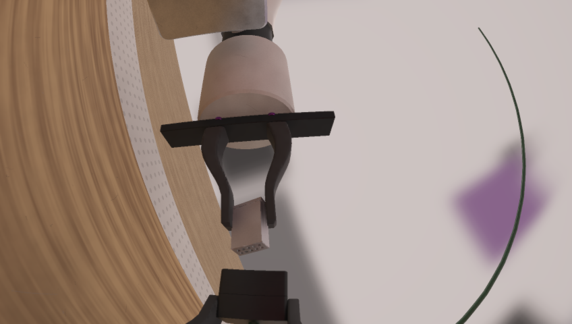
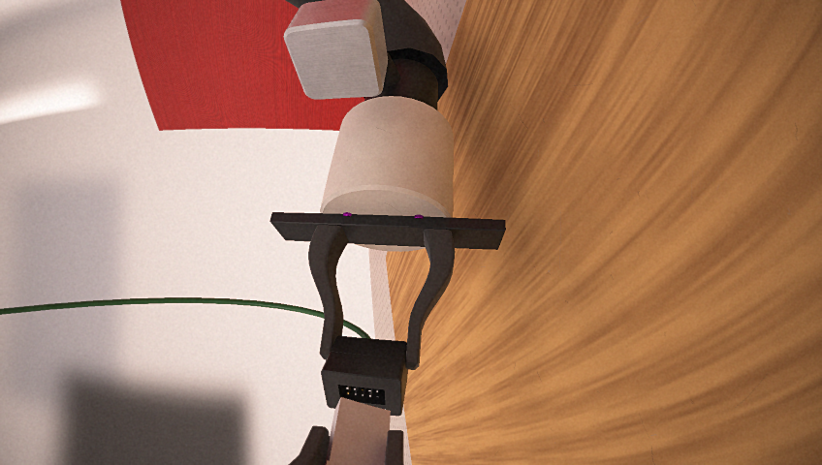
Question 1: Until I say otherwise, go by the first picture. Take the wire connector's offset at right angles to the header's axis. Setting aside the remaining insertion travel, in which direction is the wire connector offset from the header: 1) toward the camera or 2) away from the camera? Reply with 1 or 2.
1
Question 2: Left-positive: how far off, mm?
4.2 mm
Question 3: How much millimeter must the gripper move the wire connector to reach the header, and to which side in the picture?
4.2 mm to the right
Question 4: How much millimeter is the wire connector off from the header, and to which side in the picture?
4.2 mm to the left
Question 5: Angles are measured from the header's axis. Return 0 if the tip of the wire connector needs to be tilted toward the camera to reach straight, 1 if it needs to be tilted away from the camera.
1
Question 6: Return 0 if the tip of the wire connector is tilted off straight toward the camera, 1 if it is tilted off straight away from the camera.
0
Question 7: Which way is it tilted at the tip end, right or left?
right
